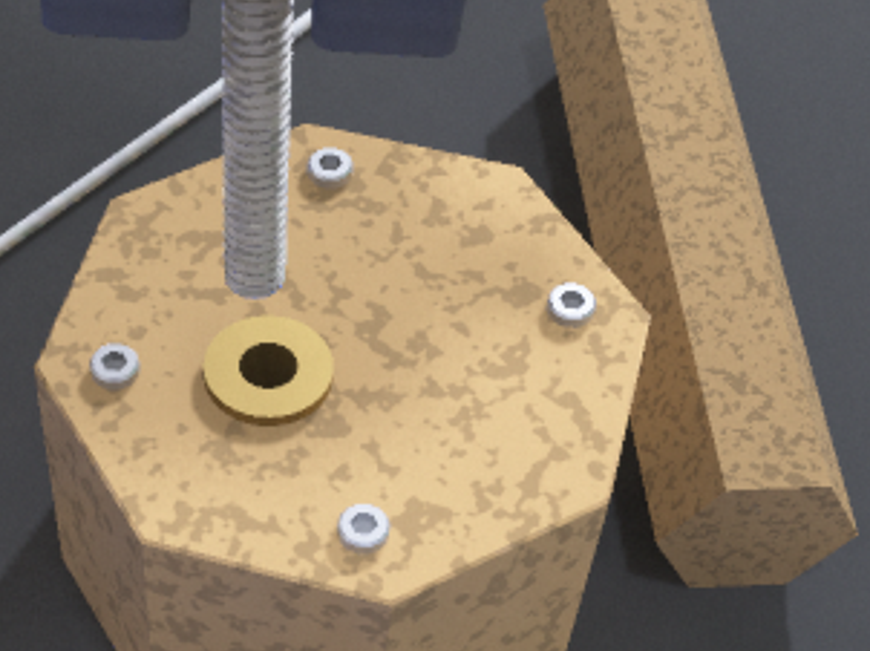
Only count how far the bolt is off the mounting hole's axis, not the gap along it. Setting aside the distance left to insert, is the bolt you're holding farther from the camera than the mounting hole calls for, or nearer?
Nearer

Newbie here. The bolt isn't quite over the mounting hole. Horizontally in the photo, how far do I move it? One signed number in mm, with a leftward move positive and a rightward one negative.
-1.3 mm

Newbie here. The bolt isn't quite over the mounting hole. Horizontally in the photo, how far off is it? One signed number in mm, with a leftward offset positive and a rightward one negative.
+1.3 mm
